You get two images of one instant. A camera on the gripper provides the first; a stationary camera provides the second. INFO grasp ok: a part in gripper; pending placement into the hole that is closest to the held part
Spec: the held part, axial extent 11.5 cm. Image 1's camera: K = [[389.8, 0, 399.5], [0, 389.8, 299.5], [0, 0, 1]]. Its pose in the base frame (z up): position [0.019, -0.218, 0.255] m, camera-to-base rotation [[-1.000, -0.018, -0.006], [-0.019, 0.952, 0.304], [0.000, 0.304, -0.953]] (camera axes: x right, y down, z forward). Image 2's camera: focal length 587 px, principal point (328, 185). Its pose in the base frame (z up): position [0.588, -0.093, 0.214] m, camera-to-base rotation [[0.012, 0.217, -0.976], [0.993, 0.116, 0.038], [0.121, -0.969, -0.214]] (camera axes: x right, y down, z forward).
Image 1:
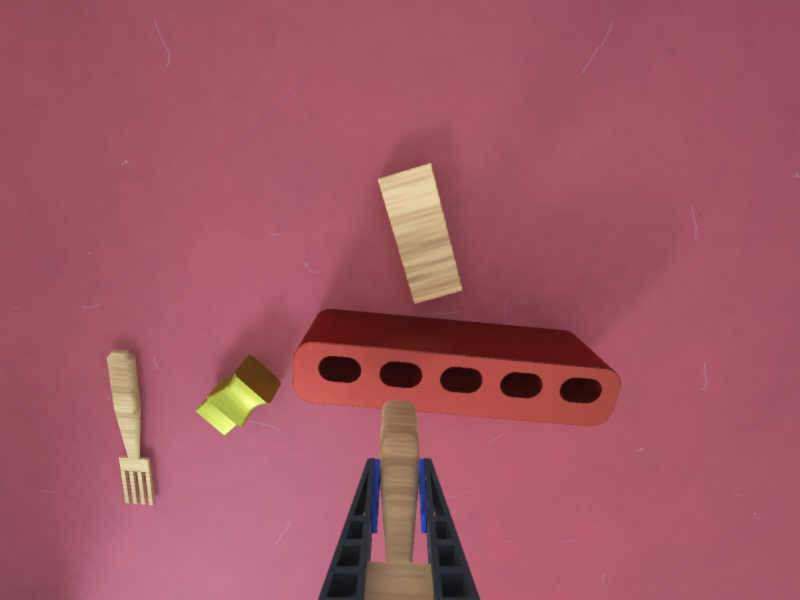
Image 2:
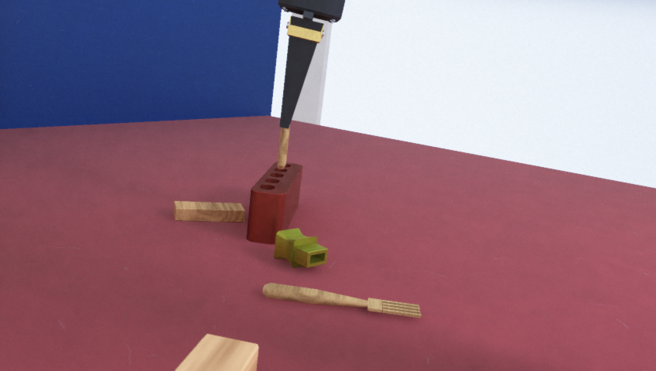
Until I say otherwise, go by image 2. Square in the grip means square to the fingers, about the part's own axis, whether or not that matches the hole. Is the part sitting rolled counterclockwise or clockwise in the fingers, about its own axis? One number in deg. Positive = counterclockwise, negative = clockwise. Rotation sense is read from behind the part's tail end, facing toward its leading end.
-3
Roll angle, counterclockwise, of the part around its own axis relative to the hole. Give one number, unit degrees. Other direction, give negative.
2
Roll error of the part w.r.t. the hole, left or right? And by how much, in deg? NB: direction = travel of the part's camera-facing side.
2° right
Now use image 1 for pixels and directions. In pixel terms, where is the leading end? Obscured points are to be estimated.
(399, 404)
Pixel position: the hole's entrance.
(400, 374)
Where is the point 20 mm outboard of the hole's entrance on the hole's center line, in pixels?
(400, 397)
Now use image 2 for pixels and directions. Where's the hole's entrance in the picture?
(272, 180)
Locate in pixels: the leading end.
(281, 168)
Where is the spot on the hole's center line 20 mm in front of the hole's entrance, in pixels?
(274, 161)
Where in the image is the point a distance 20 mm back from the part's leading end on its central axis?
(283, 148)
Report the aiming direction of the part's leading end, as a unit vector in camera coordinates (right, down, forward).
[-0.12, 0.97, 0.21]
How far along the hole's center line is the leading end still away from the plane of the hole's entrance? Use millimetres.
14 mm
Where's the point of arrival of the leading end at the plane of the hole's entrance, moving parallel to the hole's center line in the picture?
(279, 181)
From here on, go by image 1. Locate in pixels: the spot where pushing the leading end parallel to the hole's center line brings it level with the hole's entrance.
(399, 388)
